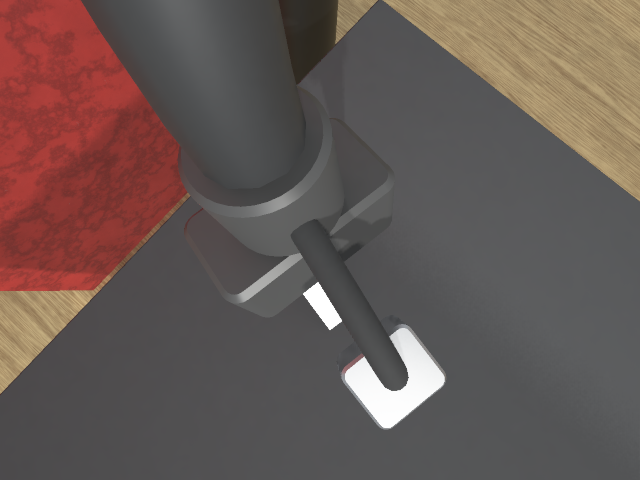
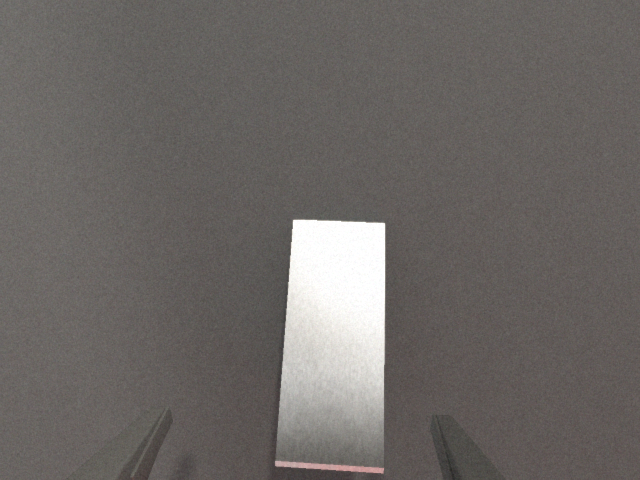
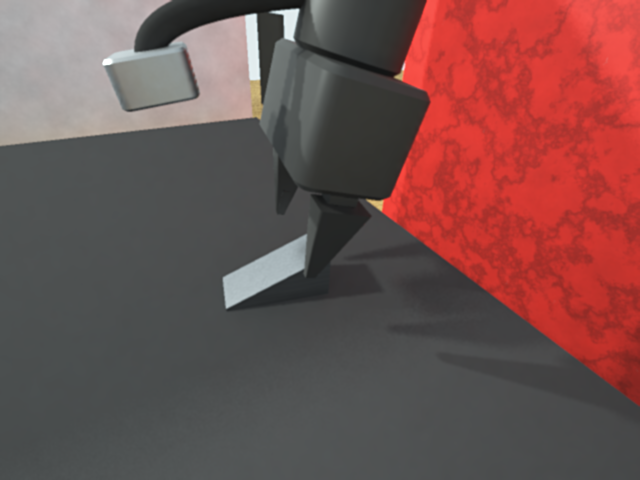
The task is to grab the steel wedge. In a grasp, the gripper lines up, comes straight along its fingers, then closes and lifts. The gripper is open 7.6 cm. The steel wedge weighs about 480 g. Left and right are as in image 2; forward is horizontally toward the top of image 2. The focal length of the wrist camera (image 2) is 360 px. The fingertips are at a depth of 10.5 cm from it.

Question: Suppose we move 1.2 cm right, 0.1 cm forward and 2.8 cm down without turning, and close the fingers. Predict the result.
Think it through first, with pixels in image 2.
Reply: Open fingertips: (238, 362) and (445, 367)
Their height above the table: 2.2 cm
Way in: clear.
The fingers overlap it by 0.8 cm from their tips.
Width at the pads: 3.6 cm
Once gripped, the pads press on it head-on.
Weight: about 480 g
Center of mass: (333, 354)
The pads can hold that.
Answer: It's held firmly, and lifts cleanly.

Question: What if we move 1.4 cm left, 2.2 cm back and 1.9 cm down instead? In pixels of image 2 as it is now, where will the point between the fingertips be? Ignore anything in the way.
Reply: (266, 439)

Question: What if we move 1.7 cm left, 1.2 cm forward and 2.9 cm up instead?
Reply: (203, 451)

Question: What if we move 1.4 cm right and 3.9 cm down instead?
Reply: (344, 355)

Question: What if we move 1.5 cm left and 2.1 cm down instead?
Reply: (264, 379)

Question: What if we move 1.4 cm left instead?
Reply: (252, 416)
